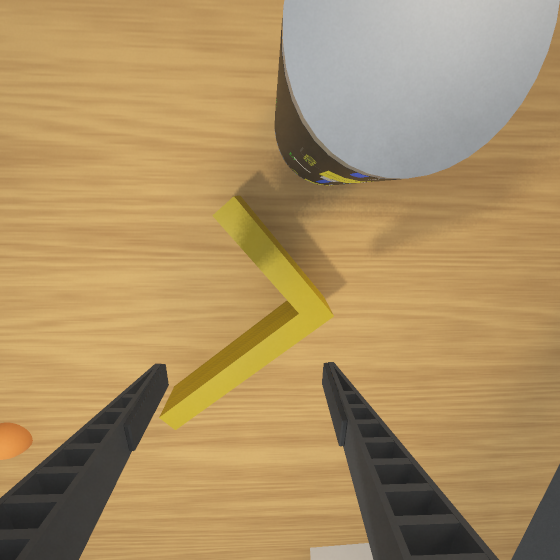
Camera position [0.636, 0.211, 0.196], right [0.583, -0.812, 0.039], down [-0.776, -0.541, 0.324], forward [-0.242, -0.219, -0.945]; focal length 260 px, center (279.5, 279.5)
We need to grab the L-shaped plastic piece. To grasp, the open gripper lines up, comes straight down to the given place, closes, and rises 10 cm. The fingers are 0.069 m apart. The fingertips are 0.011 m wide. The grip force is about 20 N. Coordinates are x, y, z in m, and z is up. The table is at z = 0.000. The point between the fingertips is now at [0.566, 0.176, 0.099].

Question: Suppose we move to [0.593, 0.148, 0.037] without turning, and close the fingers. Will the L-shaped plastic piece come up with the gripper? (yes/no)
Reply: no

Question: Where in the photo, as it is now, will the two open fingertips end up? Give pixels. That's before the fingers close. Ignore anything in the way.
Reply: [259, 304] and [361, 304]

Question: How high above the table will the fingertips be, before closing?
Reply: 0.037 m

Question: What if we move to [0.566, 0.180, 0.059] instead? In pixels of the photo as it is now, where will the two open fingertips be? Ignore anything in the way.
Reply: [186, 325] and [304, 325]

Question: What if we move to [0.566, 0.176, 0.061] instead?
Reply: [190, 330] and [308, 329]

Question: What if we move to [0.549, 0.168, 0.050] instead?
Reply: [192, 348] and [299, 347]

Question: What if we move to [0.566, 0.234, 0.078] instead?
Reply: [71, 287] and [219, 288]
